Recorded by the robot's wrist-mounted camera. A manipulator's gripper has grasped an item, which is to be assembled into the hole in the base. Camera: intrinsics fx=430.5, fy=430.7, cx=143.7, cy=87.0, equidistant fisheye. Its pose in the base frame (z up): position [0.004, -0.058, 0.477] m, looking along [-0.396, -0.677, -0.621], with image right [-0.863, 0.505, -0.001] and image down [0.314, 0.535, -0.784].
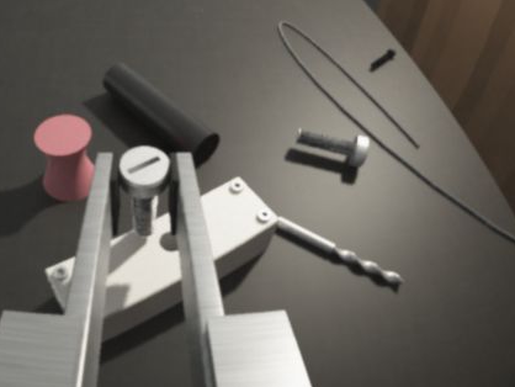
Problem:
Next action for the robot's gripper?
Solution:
Tilt the item's back end 2.7° to the far side, pivoting on its leading end. Shift the item 0.0118 m right and 0.0041 m to the near side. Then guide it straight in.
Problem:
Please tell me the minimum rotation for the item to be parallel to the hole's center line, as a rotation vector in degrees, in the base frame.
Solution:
[2, -2, 0]
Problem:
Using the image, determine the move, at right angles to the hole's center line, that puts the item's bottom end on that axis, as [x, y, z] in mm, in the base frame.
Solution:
[-7.6, 10.0, 0.0]
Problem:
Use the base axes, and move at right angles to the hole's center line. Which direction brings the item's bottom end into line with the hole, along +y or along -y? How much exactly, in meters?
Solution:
+y, 0.0100 m
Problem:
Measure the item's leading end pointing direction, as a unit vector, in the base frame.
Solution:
[-0.03, -0.04, -1.00]
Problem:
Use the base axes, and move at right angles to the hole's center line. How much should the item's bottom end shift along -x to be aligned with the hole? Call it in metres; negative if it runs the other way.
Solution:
0.0076
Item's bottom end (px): (144,228)
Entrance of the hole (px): (171,241)
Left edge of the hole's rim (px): (158,241)
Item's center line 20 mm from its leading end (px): (144,203)
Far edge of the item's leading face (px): (145,218)
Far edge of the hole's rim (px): (171,231)
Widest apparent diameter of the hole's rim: 25 px
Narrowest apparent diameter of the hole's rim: 21 px
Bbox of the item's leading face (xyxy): [133, 218, 155, 237]
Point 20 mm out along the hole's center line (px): (173,215)
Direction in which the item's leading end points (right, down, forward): [0.01, 0.75, 0.66]
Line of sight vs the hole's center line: 31.3°
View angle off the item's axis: 30.2°
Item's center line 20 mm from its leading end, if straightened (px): (144,201)
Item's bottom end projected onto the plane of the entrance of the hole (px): (144,232)
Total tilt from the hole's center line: 2.7°
